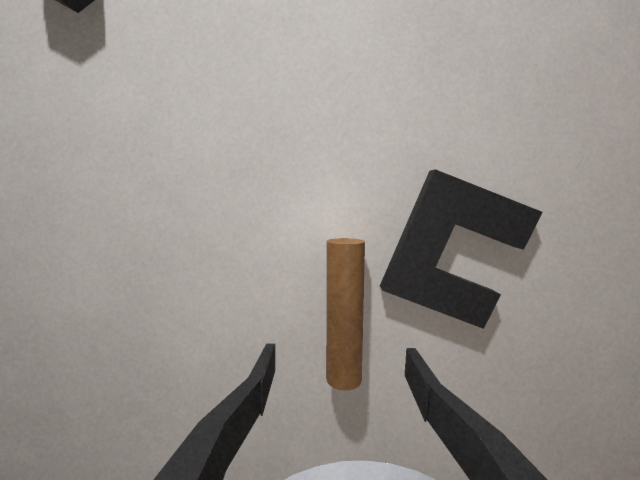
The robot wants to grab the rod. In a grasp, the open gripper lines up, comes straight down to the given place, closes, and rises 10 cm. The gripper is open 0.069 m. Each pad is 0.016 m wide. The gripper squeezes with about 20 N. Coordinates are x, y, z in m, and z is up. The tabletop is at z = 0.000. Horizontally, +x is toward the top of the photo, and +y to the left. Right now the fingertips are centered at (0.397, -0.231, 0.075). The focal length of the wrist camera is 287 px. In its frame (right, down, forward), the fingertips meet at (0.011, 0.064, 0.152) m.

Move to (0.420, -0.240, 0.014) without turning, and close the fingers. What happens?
It's held firmly, and lifts cleanly.
